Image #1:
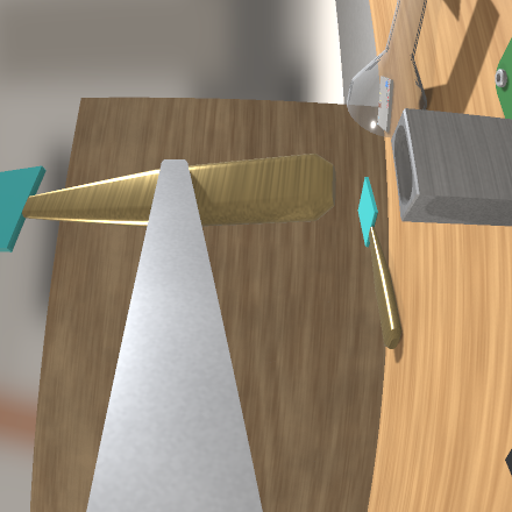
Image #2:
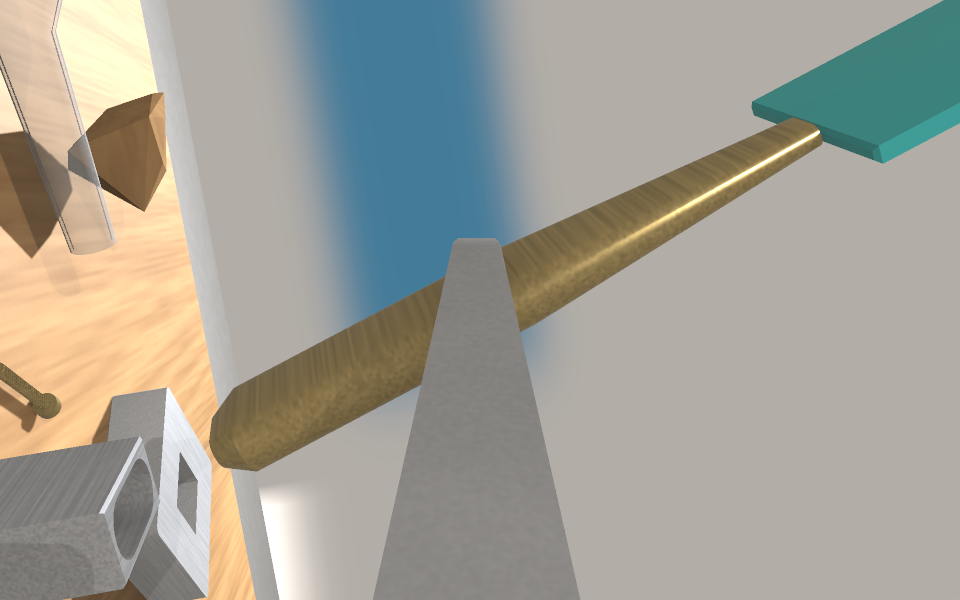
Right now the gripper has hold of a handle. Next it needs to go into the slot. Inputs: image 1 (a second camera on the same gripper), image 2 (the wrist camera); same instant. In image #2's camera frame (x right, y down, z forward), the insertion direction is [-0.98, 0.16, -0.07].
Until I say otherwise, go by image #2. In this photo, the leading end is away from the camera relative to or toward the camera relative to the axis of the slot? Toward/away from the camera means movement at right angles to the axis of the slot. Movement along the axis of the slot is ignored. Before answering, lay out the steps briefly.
Image #2: leading end at x=219, y=441, slot at x=134, y=507
Image #1: leading end at x=334, y=185, slot at x=402, y=164
Let g be the gap along the axis, d the offset away from image #2's camera, and s the offset downward in image #2
s ≈ -6.7 mm
In image #2 it looks 11.2 mm out along the axis: 0.95 g + 0.32 d + 0.01 s = 11.2
In image #1 it looks 5.4 mm across the axis (down is positive): -0.99 d - 0.11 s = 5.4
Solving: g = 13.4 mm, d = -4.7 mm
Answer: toward
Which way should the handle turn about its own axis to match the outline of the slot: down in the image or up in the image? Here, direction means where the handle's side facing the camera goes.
up
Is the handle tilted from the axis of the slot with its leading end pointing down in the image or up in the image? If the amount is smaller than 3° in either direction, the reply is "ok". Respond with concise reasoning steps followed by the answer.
Leading end at x=219, y=441
50 mm back along its center line: x=549, y=267
If it were straight, that would be at x=584, y=380
The difference has a component of 113.9 px up in the image
At about 7.32 px/mm, that's 113.9 / 7.32 = 15.6 mm
Its back end leans asin(15.6 / 50) = 18° that way, so its leading end points down in the image
Answer: down
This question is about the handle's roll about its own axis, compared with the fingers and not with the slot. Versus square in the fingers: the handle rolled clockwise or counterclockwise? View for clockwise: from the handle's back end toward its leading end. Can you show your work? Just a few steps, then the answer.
Across its leading end, its midline runs from x=210, y=429 to x=228, y=453
Square in the fingers, that would run from x=210, y=432 to x=228, y=450
So it's rolled about 18° clockwise
Answer: clockwise
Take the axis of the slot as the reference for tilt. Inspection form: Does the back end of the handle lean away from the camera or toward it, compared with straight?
The back end leans 6° toward the camera.
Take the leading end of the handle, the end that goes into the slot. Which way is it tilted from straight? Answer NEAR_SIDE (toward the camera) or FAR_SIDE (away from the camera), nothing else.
FAR_SIDE
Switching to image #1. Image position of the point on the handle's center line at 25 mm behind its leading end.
x=227, y=192
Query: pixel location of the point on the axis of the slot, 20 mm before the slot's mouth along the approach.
x=309, y=158
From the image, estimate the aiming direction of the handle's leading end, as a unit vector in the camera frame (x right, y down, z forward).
[0.88, -0.06, -0.46]
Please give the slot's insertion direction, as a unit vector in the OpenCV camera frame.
[0.98, 0.05, -0.17]
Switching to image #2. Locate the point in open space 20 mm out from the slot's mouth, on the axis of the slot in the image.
x=281, y=481
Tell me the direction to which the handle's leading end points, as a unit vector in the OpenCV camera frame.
[-0.88, 0.47, -0.01]
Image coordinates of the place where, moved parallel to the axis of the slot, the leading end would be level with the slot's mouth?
x=117, y=458
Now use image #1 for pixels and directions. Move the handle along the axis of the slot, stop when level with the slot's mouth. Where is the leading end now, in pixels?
x=393, y=188
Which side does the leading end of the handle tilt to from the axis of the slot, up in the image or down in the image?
up
